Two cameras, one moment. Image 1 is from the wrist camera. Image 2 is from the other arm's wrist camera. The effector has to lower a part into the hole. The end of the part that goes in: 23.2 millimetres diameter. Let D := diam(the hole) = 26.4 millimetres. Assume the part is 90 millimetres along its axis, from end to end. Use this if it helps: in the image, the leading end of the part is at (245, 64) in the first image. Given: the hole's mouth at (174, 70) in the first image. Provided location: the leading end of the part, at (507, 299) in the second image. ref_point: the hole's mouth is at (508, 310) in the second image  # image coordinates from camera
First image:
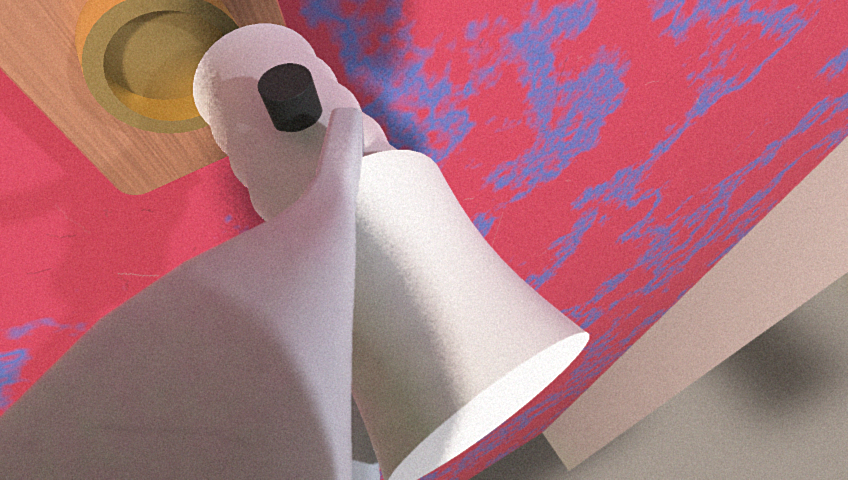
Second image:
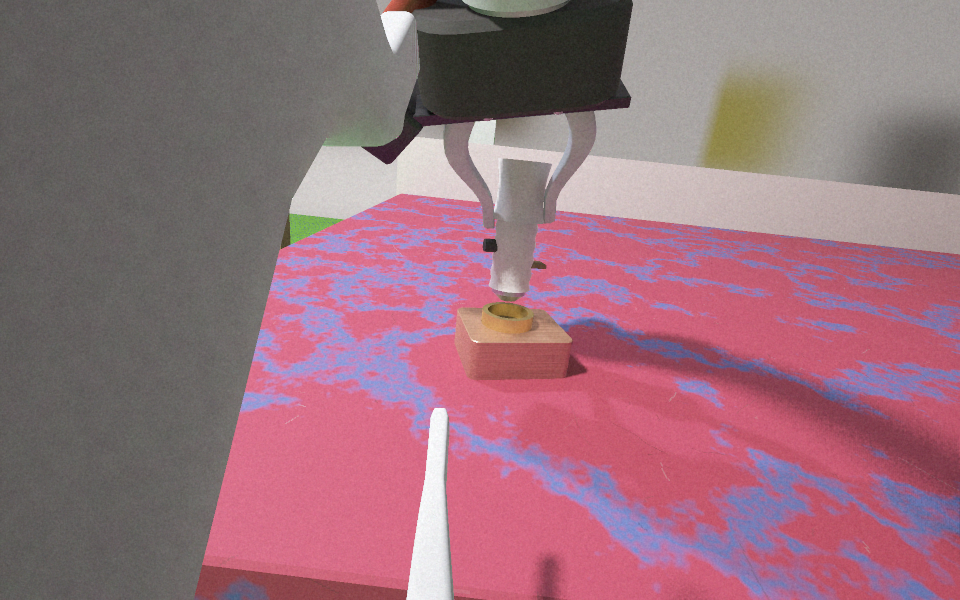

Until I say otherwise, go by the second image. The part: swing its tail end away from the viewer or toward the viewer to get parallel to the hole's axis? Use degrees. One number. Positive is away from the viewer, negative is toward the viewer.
-3

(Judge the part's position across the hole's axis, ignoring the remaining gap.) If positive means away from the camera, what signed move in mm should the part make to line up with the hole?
-14.4 mm

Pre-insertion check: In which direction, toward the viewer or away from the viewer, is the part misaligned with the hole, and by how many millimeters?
Away from the viewer, 14.4 mm

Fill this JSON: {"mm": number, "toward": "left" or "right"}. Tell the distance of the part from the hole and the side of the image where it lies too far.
{"mm": 1.4, "toward": "left"}

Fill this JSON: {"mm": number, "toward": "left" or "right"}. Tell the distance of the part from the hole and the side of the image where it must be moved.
{"mm": 1.4, "toward": "right"}
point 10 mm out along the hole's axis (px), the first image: (186, 96)
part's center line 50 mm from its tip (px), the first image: (351, 214)
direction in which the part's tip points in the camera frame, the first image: [-0.54, -0.69, 0.48]
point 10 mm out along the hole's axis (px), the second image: (510, 296)
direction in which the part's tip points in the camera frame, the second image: [-0.10, 0.95, 0.28]
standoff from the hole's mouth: 3.1 mm
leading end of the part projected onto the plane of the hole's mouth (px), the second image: (507, 303)
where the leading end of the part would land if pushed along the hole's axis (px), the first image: (241, 57)

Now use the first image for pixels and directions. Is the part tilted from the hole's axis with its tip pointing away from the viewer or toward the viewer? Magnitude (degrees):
toward, 1°
